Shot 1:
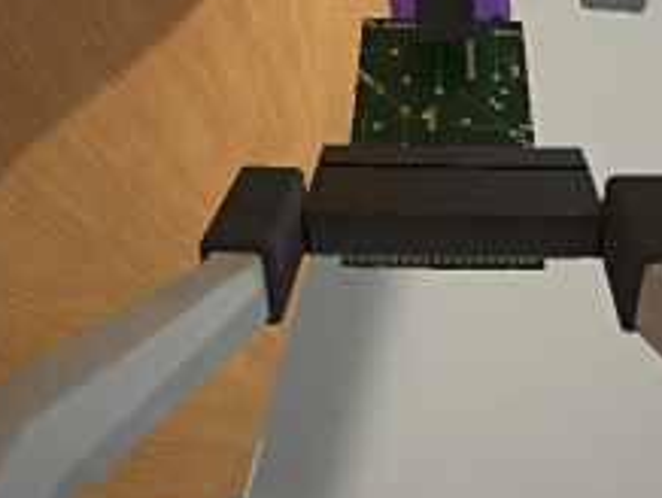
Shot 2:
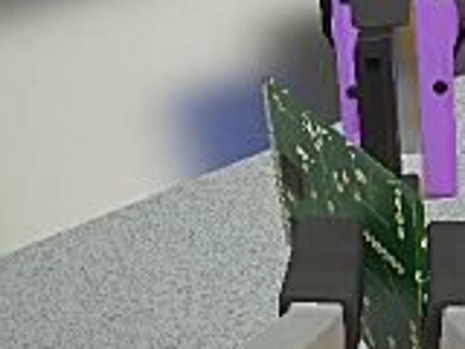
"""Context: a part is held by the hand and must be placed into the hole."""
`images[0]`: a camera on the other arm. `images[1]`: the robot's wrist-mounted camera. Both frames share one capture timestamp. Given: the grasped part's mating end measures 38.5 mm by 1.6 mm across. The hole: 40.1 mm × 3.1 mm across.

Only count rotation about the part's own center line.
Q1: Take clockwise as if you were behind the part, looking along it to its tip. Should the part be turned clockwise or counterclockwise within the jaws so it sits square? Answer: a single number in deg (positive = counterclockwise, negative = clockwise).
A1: -7
